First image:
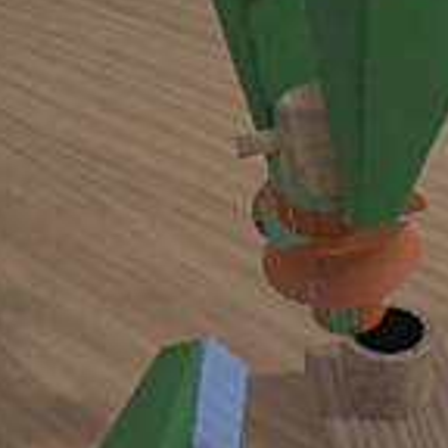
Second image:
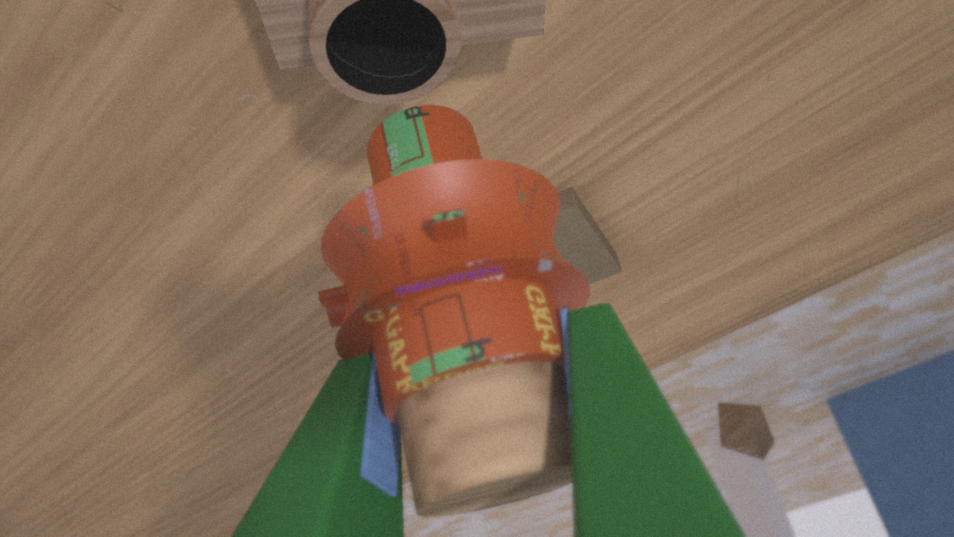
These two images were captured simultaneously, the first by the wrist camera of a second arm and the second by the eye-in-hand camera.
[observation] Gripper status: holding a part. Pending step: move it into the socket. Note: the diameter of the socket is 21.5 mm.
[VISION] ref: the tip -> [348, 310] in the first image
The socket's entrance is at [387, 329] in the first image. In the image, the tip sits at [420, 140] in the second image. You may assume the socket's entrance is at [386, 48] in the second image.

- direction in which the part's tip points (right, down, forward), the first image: [0.04, 0.79, 0.62]
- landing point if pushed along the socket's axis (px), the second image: [414, 97]
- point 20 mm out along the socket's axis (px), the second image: [396, 127]
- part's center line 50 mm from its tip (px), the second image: [483, 397]
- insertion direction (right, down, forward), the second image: [-0.15, -0.82, 0.55]
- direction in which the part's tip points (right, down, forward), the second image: [-0.23, -0.86, 0.45]
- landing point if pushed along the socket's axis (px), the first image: [348, 342]

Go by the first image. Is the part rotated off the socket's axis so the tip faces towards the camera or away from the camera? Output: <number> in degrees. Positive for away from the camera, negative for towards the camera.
6

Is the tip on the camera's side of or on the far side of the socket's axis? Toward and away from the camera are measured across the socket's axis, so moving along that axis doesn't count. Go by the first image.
camera's side

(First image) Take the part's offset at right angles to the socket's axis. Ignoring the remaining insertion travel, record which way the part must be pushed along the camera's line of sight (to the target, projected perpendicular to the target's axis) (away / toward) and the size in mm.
Away, 6.2 mm

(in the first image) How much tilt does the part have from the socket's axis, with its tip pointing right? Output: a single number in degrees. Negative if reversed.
5
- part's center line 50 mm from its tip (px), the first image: [329, 160]

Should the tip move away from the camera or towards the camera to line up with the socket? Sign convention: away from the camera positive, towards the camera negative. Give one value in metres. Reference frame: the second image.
-0.0121

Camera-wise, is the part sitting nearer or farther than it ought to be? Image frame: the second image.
farther
